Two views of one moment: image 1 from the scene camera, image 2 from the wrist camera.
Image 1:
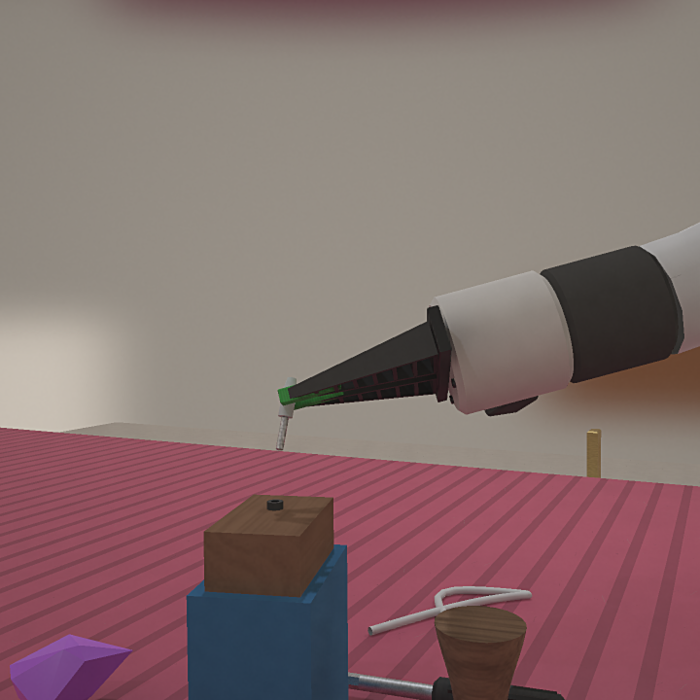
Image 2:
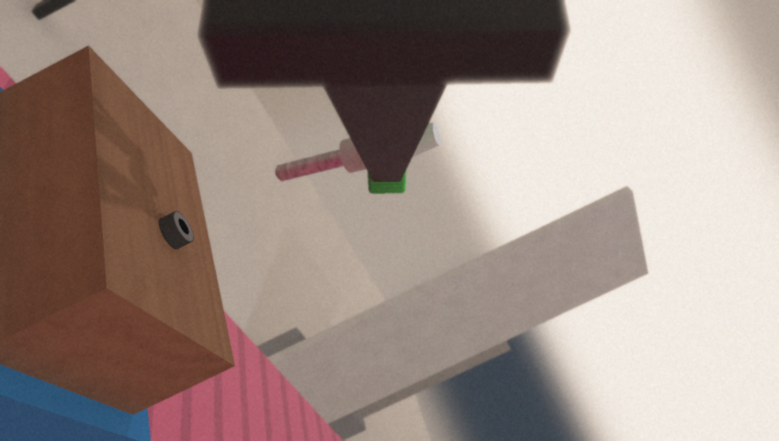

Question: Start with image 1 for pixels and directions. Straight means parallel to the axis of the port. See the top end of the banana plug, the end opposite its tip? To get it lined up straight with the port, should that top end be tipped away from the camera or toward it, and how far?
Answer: Toward the camera, 18 degrees.
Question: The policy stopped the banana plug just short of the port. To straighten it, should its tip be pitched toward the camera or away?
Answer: Its tip should be pitched away from the camera.
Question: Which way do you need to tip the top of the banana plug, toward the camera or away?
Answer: toward
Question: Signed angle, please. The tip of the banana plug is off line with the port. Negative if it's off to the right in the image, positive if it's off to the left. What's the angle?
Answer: 11°
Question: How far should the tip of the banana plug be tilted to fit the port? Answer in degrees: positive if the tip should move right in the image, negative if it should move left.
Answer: +11°
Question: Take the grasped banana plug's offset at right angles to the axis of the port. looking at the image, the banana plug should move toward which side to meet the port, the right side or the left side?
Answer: the left side
